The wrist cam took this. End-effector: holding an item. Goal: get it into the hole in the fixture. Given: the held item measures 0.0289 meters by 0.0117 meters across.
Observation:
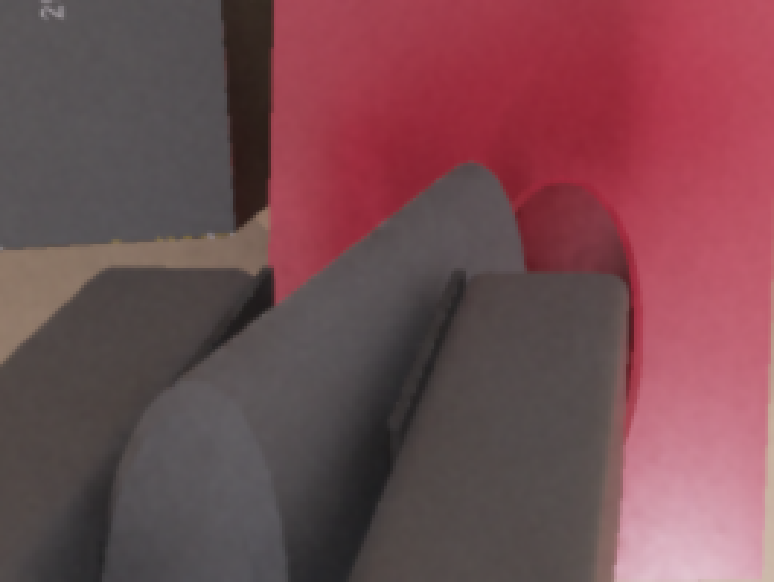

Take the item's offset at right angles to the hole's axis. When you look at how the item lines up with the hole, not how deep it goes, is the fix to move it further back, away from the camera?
Yes
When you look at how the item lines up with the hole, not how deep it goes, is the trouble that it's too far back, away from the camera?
No
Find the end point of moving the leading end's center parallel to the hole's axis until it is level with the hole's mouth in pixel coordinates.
(479, 287)
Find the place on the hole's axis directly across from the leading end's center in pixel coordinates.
(552, 363)
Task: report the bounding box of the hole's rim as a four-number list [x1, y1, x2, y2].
[480, 188, 633, 499]
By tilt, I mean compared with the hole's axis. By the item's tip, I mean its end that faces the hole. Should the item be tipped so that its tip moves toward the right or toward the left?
Its tip should move toward the left.
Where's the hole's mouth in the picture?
(557, 345)
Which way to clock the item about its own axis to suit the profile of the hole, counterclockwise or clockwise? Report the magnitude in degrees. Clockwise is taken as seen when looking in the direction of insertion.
0.2° counterclockwise
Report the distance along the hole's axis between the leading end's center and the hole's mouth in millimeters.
3.7 mm
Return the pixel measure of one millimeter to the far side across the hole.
9.8
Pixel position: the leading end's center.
(472, 304)
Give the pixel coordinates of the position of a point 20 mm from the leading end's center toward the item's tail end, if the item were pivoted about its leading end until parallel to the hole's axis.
(415, 422)
